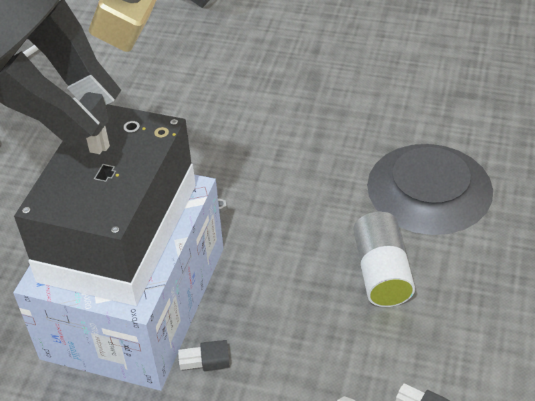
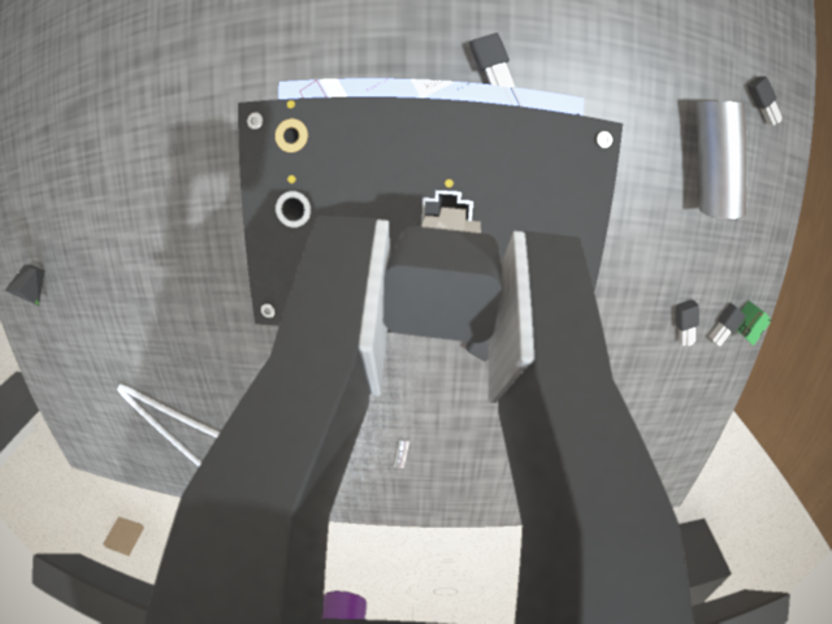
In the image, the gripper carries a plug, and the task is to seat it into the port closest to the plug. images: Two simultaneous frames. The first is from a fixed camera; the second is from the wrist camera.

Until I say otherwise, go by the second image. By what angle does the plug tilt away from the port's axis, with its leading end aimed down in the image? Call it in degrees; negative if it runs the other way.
-3.1
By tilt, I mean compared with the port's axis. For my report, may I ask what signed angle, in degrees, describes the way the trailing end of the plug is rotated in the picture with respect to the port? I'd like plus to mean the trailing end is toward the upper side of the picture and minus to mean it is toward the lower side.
-3.1°
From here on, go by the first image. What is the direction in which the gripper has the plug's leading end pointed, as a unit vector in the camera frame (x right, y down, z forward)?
[0.06, 0.75, 0.66]
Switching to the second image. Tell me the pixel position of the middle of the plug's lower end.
[451, 233]
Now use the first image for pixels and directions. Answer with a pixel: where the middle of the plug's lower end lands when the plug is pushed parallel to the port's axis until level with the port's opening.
[105, 173]
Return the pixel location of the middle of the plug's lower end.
[99, 147]
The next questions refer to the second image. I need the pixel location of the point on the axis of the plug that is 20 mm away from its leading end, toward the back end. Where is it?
[445, 269]
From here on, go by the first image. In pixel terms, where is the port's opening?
[104, 172]
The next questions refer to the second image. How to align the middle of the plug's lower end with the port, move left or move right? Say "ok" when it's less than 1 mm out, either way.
ok
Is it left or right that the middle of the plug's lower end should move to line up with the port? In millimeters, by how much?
0.1 mm left
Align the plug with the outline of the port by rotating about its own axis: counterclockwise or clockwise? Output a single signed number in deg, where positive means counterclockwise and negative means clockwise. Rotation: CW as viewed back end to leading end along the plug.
1.2
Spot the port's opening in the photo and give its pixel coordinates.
[446, 214]
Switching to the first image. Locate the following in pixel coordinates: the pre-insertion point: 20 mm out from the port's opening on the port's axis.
[98, 148]
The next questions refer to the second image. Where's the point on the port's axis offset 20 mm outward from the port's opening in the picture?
[450, 234]
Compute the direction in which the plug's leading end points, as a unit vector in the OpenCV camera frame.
[0.13, -0.49, 0.86]
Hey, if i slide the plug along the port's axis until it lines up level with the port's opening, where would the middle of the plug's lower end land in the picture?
[447, 211]
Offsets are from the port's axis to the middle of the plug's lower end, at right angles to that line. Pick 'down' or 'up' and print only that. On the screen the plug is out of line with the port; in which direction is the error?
up
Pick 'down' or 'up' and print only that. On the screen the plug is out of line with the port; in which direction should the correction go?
down
